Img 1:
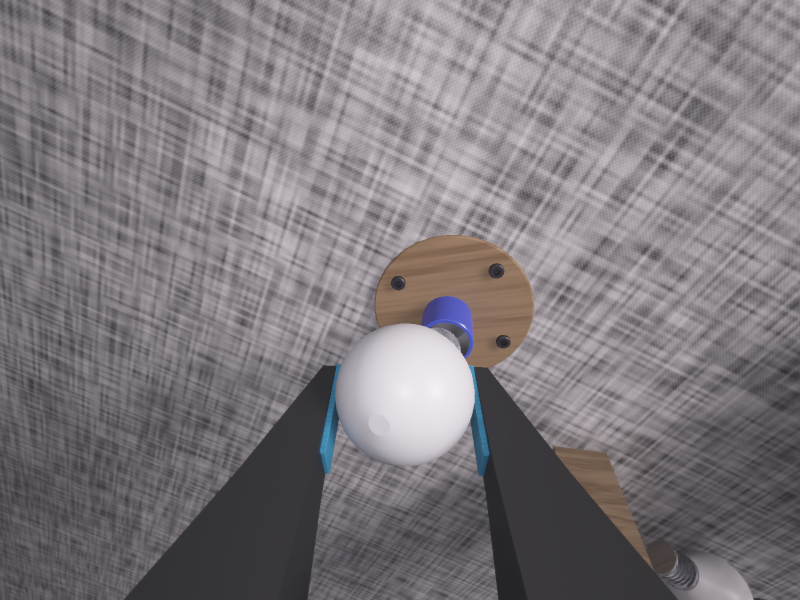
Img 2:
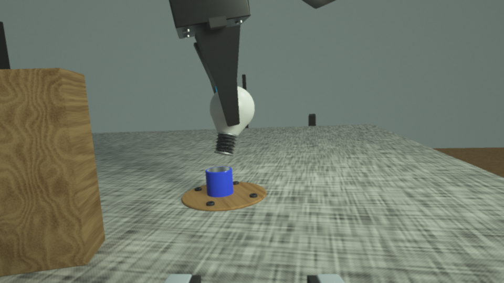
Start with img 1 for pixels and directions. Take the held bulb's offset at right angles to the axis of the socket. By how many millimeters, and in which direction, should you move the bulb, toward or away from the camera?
5.0 mm away from the camera
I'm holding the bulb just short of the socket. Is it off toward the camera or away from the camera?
It's off toward the camera.
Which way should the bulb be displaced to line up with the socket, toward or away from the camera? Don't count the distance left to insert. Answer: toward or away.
away
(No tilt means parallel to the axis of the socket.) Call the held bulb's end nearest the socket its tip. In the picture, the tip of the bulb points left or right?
right
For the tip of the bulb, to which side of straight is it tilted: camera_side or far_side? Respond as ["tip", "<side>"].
["tip", "far_side"]
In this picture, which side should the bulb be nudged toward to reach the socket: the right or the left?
It should be nudged toward the right.
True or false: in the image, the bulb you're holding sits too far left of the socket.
True
